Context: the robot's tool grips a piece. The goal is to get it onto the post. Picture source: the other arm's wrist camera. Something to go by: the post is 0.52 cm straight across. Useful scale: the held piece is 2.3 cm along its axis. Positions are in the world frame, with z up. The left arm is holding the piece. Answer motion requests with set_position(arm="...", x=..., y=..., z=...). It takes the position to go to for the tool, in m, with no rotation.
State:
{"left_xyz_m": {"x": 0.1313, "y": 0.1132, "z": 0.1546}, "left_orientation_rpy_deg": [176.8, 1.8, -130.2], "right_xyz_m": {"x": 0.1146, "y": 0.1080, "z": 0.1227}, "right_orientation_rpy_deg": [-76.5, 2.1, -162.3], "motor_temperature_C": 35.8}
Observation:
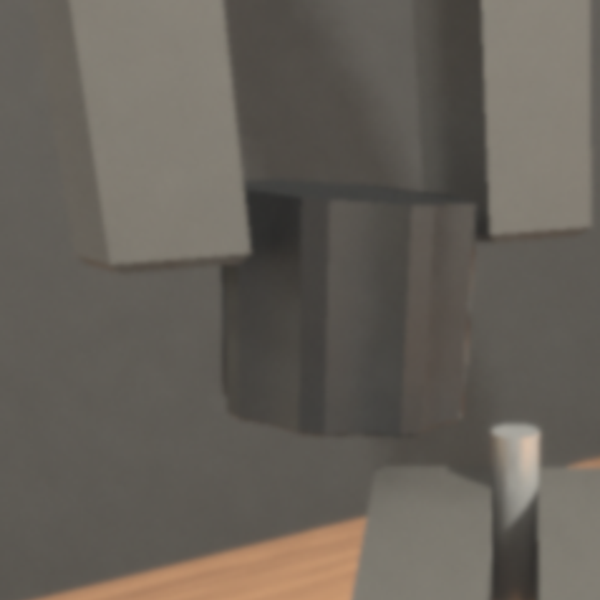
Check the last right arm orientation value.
[-76.5, 2.1, -162.3]
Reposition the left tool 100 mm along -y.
set_position(arm="left", x=0.1313, y=0.0132, z=0.1546)
